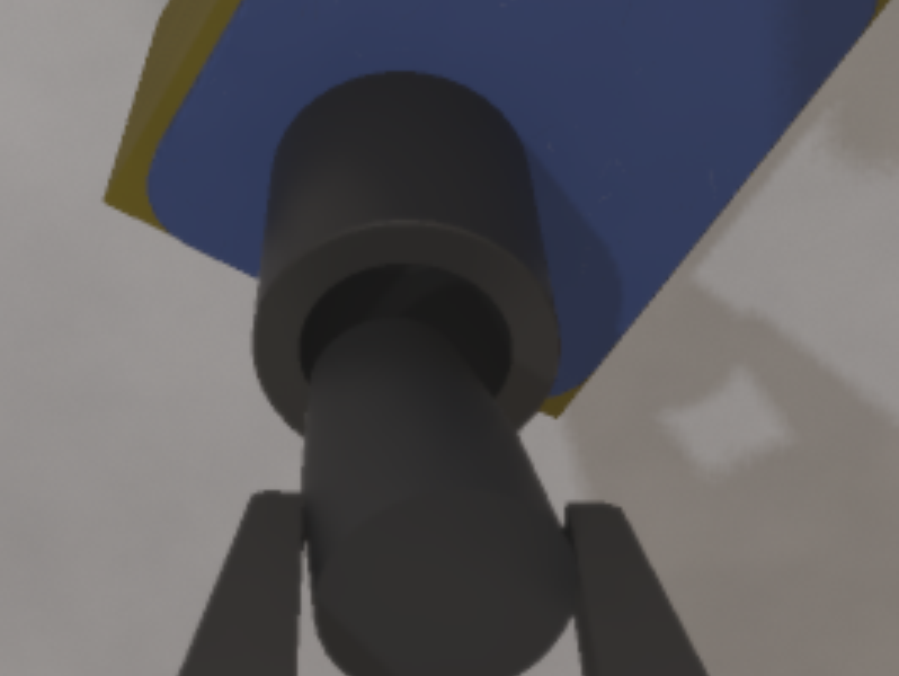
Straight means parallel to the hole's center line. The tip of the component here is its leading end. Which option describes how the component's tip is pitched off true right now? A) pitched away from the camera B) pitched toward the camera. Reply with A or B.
A

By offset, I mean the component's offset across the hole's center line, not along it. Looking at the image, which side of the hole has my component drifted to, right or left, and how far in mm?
Left, 2.4 mm

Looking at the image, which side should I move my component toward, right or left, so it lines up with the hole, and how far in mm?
Right, 2.4 mm

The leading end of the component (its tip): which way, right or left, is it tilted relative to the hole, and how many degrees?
Left, 9°

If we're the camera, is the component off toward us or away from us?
away from us

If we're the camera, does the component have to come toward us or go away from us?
toward us

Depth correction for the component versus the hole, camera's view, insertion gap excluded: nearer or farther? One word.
nearer
